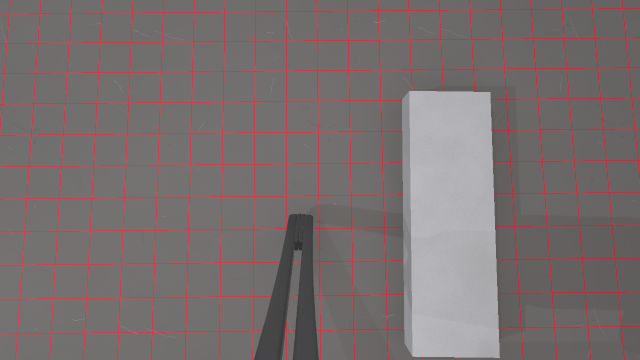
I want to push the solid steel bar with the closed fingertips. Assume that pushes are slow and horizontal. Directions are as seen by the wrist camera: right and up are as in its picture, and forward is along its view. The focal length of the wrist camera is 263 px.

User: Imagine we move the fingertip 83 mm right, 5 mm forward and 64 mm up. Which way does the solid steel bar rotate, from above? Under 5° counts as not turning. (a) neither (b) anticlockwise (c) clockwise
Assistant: c

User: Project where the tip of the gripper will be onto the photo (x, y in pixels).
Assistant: (450, 102)

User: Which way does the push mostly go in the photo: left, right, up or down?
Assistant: right

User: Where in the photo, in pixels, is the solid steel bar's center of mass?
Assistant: (446, 218)

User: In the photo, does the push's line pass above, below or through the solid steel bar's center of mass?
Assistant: Above it
